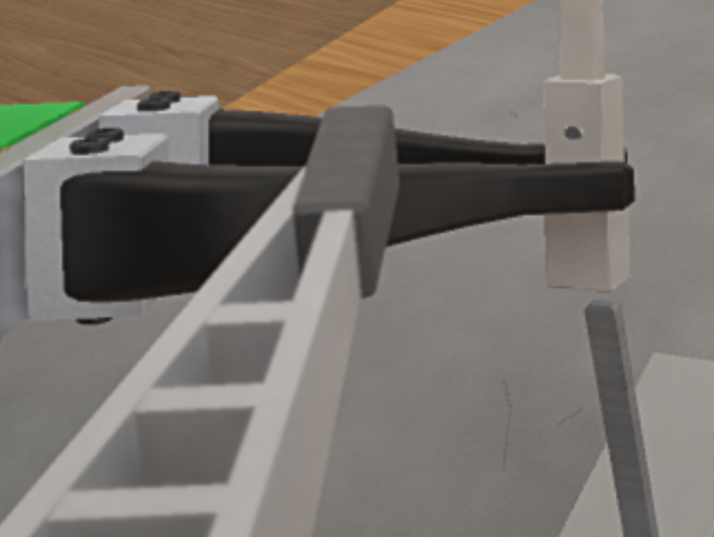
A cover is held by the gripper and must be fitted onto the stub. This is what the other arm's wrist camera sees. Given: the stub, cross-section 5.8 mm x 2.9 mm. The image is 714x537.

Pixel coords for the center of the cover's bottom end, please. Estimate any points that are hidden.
(588, 282)

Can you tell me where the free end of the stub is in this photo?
(601, 303)

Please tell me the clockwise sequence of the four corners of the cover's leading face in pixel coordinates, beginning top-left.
(545, 287), (567, 272), (631, 277), (610, 293)

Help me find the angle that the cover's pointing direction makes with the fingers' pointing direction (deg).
90

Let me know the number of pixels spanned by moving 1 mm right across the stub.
5.8

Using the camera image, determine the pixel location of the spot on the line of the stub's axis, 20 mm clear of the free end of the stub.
(585, 205)

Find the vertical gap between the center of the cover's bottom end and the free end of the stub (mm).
7

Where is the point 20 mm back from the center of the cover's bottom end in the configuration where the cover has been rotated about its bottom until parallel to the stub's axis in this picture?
(571, 181)

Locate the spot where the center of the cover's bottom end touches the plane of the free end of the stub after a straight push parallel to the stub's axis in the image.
(594, 317)

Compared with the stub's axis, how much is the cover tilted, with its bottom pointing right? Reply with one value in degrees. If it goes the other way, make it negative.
-8

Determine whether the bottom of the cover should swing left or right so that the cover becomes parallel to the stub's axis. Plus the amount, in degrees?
8° right

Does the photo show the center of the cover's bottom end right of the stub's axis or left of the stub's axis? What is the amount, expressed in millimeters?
2 mm left

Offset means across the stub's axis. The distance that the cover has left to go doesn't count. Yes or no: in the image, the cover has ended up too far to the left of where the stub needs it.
Yes

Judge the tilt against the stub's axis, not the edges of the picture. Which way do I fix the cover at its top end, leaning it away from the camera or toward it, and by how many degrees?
Toward the camera, 20°

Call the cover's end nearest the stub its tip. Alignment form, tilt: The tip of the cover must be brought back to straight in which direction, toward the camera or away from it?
The tip must be brought back 20° away from the camera.

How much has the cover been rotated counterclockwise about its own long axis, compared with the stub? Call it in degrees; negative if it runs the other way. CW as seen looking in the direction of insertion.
0

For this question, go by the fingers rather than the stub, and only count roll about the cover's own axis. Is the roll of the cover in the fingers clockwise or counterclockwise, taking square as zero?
clockwise

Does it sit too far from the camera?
No.

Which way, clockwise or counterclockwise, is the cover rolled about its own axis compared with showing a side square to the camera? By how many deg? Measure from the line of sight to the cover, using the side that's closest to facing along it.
24° clockwise
